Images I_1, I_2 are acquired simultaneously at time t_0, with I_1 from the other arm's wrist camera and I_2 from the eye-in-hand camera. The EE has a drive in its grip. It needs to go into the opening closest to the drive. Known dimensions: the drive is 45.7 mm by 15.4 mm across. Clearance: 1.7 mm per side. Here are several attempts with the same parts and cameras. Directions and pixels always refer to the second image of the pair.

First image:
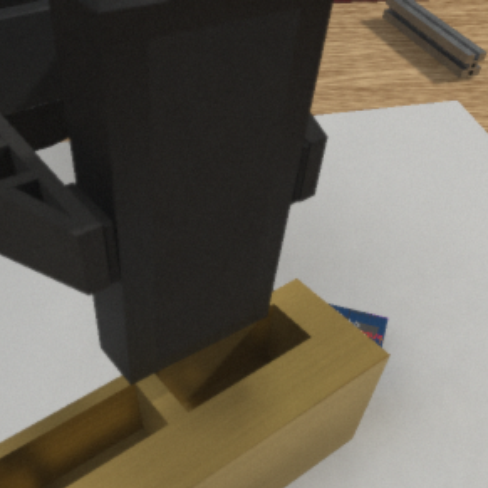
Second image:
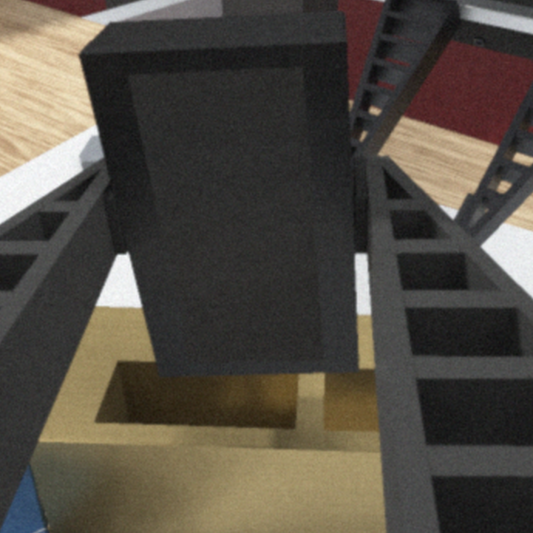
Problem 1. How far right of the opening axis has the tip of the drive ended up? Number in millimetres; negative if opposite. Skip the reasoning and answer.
15.4
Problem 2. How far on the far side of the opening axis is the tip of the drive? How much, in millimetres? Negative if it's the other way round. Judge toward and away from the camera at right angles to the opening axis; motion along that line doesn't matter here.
-5.2
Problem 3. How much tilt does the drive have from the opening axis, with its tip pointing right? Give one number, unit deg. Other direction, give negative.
4
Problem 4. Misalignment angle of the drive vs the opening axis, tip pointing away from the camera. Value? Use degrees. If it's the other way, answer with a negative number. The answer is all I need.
-1
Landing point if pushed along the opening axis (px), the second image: (263, 402)
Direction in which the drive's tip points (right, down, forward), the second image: [0.06, 0.89, 0.46]
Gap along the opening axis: 18.3 mm

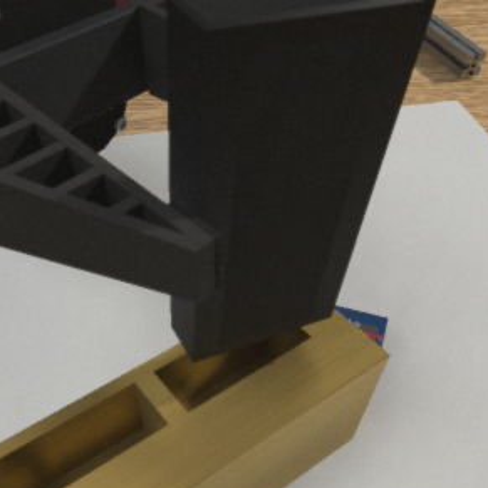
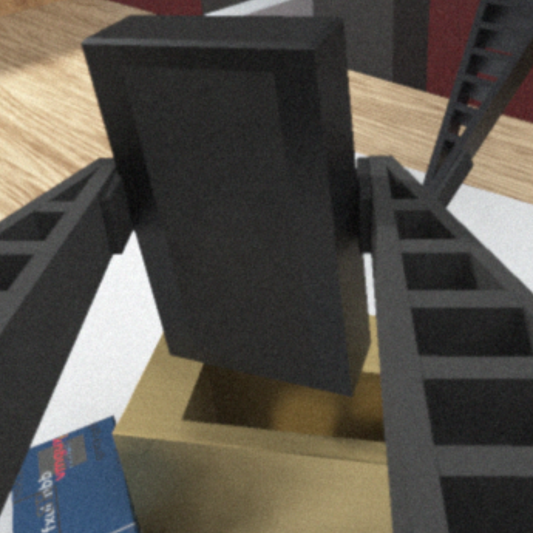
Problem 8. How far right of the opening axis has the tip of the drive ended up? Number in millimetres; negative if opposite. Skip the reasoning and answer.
-3.8
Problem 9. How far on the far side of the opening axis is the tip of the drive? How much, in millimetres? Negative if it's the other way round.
3.1
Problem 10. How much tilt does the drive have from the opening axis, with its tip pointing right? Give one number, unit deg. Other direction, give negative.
3
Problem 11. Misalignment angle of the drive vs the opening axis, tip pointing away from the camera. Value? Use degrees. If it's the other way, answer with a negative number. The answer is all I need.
-1
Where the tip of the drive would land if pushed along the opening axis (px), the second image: (274, 388)
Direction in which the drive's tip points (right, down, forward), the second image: [0.10, 0.89, 0.44]
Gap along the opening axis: 12.6 mm

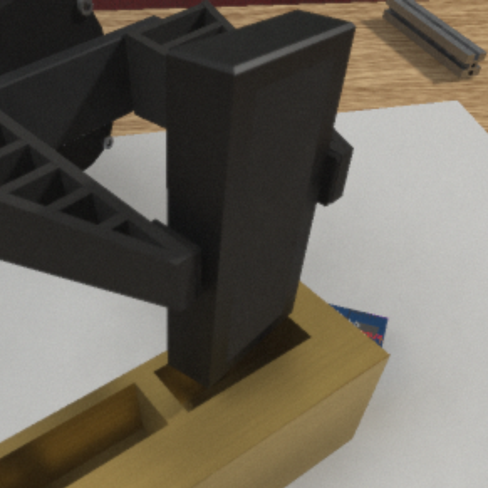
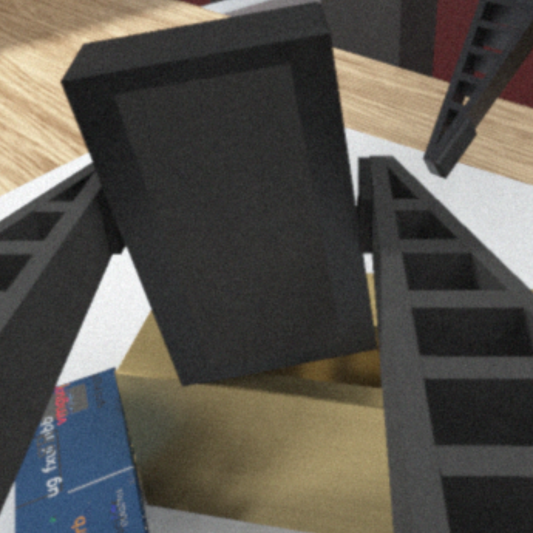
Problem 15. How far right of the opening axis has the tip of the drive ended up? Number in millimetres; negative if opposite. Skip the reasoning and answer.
-2.6
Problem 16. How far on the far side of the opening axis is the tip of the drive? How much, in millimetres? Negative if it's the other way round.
-2.5
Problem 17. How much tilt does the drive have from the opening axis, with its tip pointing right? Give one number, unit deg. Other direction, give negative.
8
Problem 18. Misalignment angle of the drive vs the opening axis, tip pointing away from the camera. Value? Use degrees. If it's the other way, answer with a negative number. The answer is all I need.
2
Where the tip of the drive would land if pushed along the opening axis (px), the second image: (279, 353)
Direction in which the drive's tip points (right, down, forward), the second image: [0.15, 0.86, 0.49]
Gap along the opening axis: 3.3 mm
